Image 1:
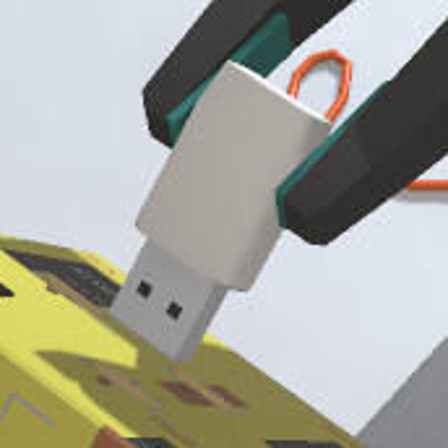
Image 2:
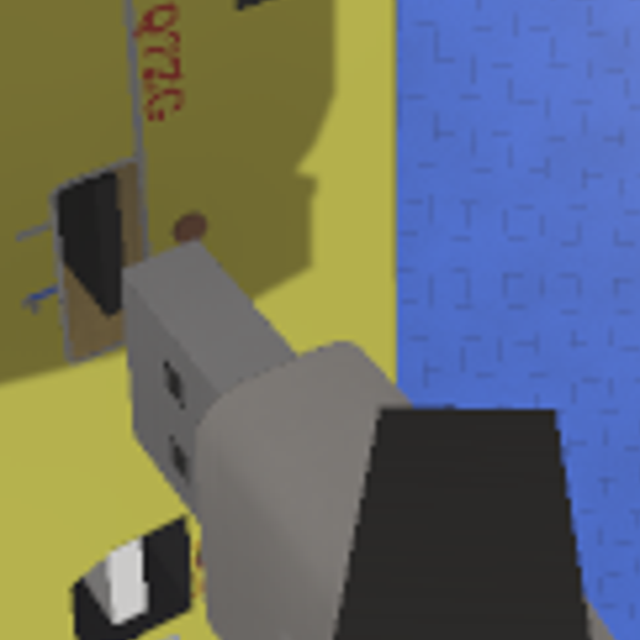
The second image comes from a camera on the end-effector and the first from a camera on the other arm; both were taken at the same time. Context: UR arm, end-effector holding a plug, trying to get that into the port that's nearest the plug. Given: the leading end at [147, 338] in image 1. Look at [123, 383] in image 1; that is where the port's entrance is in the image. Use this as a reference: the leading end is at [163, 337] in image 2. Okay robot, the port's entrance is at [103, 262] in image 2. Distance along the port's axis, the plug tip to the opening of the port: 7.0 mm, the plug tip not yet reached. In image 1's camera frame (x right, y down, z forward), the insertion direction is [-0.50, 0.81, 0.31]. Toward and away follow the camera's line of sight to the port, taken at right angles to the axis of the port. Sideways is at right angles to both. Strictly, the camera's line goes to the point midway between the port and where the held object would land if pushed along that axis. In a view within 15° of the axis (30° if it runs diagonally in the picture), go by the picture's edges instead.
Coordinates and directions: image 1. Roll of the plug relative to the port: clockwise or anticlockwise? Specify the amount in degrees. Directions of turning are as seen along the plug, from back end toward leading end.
0°
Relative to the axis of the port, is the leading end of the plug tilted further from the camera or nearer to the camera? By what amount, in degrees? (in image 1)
0°
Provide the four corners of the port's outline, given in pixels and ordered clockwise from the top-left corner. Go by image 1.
[80, 358], [99, 360], [166, 409], [147, 408]
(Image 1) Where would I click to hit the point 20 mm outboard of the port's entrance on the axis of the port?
[194, 253]
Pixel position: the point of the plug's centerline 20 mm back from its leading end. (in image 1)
[219, 205]
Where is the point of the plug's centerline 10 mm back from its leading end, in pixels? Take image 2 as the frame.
[259, 457]
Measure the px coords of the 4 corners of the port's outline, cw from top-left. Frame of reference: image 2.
[54, 191], [136, 159], [149, 328], [71, 362]
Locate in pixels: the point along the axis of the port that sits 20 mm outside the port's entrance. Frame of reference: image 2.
[290, 495]
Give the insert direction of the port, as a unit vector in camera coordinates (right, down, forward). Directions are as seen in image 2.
[-0.58, -0.43, 0.69]
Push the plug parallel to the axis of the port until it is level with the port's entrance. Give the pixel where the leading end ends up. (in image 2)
[103, 262]
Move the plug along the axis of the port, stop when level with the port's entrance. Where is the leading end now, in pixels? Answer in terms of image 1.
[123, 383]
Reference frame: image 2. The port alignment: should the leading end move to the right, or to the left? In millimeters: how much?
0.0 mm
